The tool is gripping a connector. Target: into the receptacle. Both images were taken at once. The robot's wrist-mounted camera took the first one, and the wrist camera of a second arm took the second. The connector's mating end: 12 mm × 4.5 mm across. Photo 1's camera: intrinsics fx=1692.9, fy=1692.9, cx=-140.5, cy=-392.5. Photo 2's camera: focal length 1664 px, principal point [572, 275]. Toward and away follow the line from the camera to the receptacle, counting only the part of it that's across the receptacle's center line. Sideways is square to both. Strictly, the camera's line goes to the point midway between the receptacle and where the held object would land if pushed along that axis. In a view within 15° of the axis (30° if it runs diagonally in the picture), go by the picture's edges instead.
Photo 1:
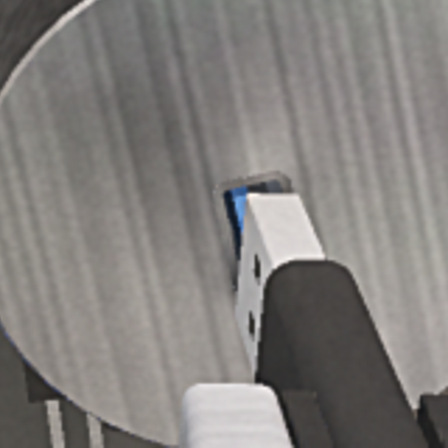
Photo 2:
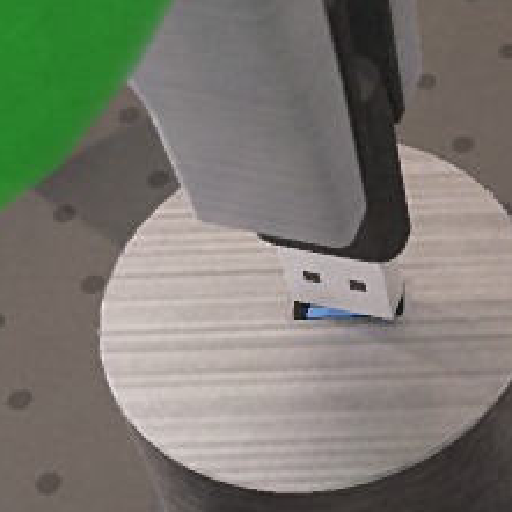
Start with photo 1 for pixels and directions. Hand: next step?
Twist the connector 16 deg anticlockwise, as seen from its rear end. Then push it straight in.
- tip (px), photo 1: [266, 255]
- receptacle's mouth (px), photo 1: [264, 247]
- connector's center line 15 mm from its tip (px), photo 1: [310, 375]
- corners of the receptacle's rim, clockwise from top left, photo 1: [221, 190], [279, 178], [306, 303], [249, 315]
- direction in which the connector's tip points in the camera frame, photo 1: [0.01, -0.24, 0.97]
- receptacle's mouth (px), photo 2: [349, 300]
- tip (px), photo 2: [348, 295]
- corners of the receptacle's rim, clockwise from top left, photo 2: [295, 284], [404, 280], [403, 316], [292, 320]
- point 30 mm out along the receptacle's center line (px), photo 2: [311, 124]
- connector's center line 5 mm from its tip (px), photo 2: [342, 269]
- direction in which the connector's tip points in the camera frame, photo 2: [0.02, 0.59, 0.80]
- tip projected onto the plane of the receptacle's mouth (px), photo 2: [349, 300]
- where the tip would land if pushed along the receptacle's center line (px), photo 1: [263, 247]
